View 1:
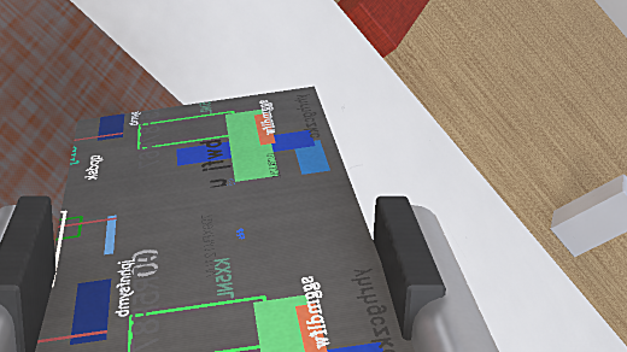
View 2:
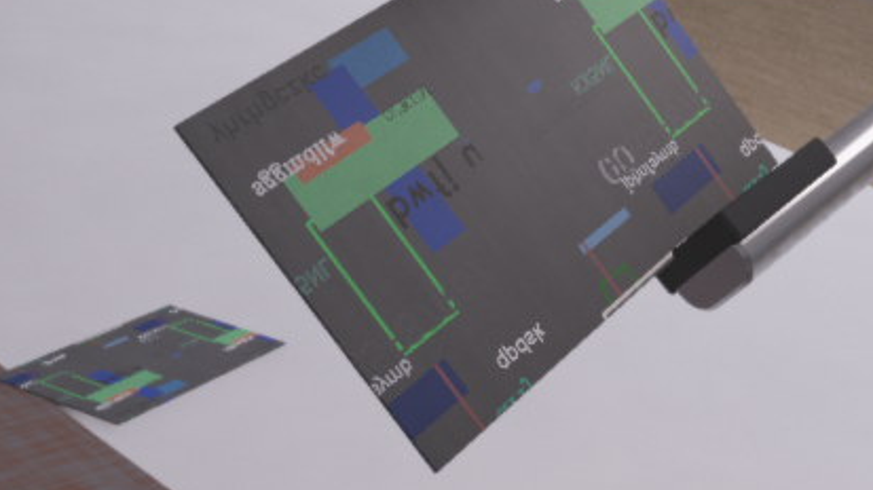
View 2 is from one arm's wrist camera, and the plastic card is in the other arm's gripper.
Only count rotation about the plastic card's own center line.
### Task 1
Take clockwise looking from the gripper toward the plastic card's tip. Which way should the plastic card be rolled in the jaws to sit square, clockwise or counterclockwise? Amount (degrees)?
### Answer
clockwise, 8 degrees

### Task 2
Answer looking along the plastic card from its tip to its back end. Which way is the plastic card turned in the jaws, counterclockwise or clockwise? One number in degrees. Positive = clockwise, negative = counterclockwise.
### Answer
8

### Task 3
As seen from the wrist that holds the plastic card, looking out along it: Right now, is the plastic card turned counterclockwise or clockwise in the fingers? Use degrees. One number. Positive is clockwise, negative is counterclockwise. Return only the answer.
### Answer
-8
